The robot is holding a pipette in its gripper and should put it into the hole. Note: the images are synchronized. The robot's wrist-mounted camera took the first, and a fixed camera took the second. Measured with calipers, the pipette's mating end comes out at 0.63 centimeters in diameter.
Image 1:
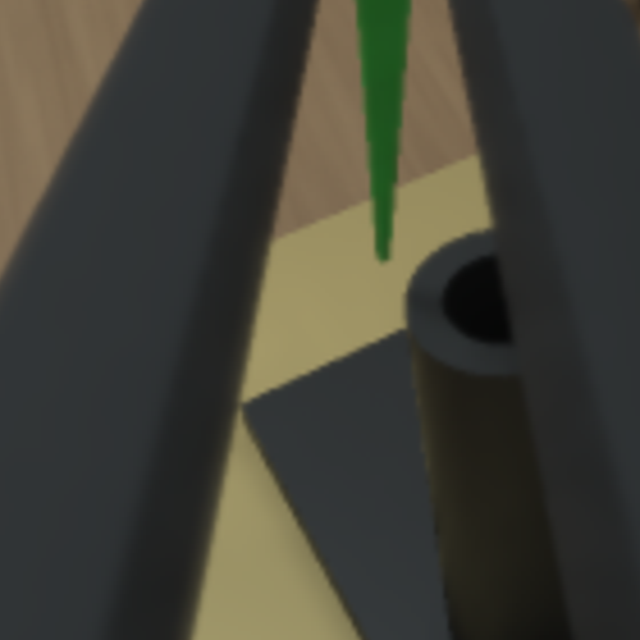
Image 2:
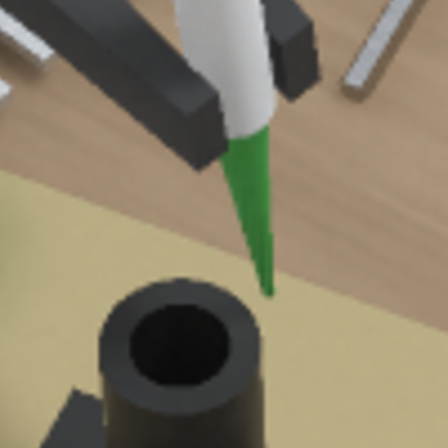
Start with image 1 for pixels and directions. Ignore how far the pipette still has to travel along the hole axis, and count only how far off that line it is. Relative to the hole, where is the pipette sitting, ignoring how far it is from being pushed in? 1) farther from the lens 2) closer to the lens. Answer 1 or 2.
1
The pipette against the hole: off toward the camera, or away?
away
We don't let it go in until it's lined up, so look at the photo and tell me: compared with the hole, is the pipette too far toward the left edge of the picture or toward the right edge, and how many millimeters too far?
Toward the left edge, 10 mm
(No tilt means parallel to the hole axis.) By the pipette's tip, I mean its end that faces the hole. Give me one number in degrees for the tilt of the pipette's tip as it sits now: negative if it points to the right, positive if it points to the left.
+7°
